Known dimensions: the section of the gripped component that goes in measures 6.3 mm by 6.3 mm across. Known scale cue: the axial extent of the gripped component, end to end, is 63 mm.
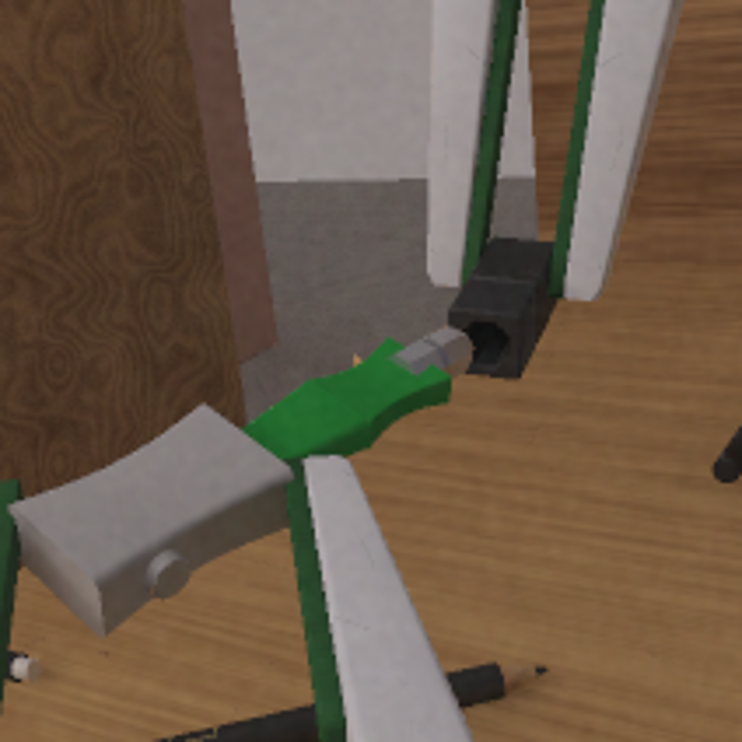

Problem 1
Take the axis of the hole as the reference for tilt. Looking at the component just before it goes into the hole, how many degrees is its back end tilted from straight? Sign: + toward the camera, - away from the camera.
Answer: -13°
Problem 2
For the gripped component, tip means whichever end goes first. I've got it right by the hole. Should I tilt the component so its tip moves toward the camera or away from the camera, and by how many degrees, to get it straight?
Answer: Tip away from the camera, 13°
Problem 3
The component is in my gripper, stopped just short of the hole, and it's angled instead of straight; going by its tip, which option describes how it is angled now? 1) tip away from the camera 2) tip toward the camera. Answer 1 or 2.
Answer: 2
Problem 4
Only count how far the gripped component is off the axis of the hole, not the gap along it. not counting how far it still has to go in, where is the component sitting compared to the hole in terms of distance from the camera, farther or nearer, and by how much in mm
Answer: nearer, 6.4 mm
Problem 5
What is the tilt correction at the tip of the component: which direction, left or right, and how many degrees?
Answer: Left, 24°
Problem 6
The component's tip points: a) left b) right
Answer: b
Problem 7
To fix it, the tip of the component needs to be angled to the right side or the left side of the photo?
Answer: It needs to be angled to the left side.
